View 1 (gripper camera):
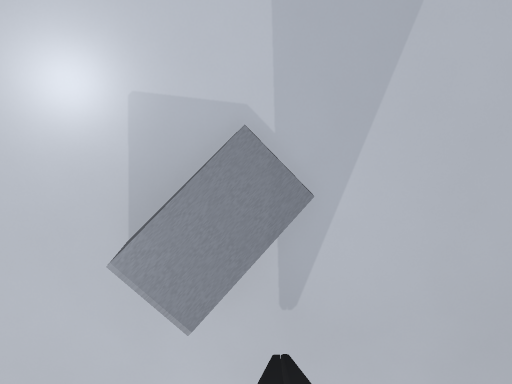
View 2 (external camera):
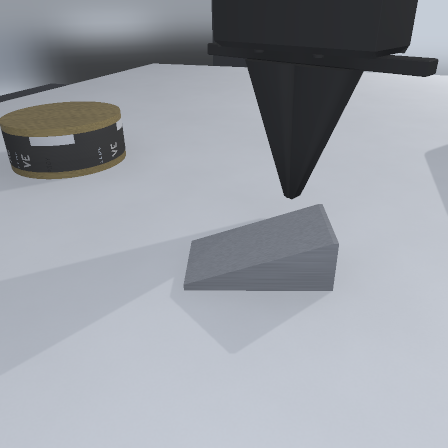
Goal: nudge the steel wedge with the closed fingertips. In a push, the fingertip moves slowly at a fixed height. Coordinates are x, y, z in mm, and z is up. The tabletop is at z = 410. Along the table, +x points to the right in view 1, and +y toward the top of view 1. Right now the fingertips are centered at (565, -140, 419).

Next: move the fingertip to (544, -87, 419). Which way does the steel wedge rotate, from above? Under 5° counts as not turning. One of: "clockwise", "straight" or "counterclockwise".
counterclockwise
